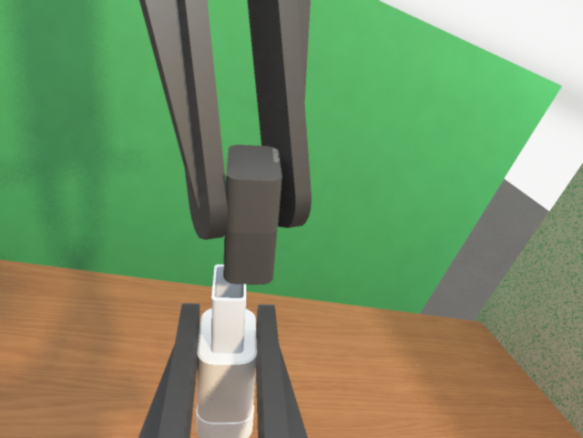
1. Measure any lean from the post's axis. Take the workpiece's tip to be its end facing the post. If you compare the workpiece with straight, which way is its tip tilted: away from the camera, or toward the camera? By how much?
Away from the camera, 3 degrees

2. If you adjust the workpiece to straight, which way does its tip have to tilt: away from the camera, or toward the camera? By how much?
Toward the camera, 3 degrees

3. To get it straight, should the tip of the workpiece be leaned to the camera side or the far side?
Lean it 3° to the camera side.

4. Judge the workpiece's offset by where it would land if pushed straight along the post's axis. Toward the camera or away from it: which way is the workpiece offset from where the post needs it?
Toward

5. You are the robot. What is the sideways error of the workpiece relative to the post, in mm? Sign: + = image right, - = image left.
+5.0 mm

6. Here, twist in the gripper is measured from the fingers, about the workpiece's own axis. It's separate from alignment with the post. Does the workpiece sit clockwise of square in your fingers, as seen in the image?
Yes

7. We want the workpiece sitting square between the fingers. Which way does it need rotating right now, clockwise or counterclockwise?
It needs rotating counterclockwise, by 21°.

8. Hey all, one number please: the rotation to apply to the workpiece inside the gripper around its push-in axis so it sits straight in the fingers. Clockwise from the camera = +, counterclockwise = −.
-21°
